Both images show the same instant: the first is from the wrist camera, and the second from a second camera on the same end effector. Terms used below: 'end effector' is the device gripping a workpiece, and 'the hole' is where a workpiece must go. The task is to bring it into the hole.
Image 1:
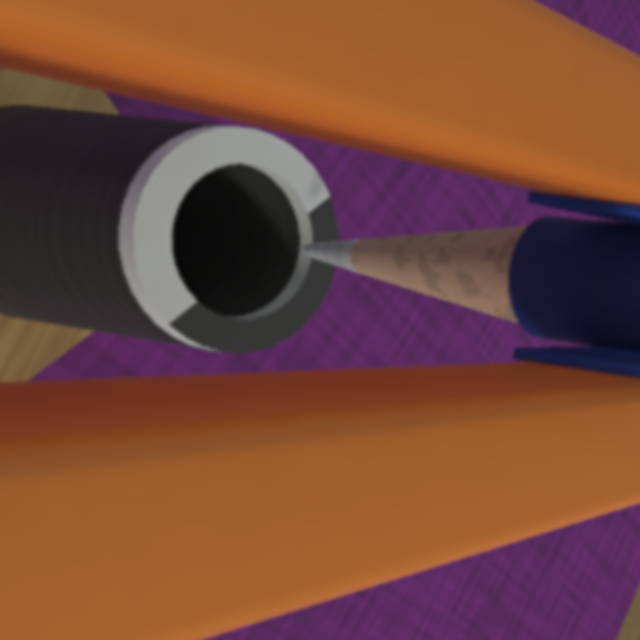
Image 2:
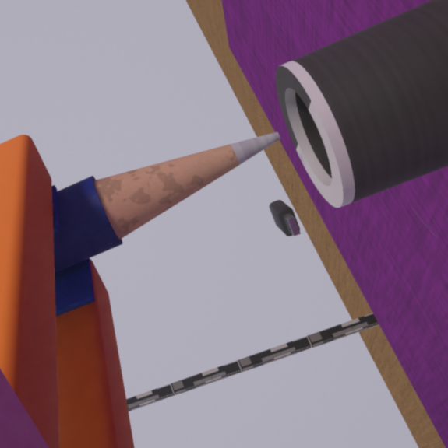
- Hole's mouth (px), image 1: (247,242)
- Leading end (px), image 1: (307,249)
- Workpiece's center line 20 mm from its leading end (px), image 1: (444,265)
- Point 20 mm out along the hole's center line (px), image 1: (388,261)
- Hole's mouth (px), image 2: (307,137)
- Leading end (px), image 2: (278,135)
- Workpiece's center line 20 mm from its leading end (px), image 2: (177,179)
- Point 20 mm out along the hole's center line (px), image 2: (199,181)
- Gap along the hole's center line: 3.6 mm
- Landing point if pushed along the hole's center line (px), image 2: (297,127)
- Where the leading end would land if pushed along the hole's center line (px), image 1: (284,246)

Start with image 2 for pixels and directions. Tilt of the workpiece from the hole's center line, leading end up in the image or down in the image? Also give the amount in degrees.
1 degree up

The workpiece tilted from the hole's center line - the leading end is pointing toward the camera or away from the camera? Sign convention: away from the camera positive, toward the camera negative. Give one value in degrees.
0

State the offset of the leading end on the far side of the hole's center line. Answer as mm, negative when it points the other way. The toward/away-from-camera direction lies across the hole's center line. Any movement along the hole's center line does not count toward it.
4.6

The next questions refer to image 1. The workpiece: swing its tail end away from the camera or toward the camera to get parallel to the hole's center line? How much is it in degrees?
1 degree away
